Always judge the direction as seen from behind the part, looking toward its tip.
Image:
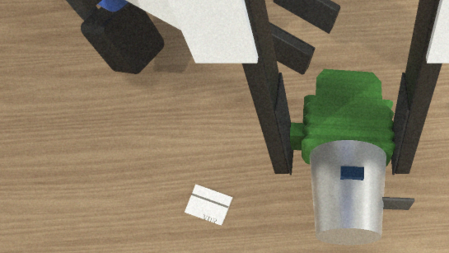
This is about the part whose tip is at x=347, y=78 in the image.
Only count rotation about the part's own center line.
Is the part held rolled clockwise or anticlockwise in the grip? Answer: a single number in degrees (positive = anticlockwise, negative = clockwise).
-6
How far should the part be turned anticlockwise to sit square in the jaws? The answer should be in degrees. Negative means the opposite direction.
6
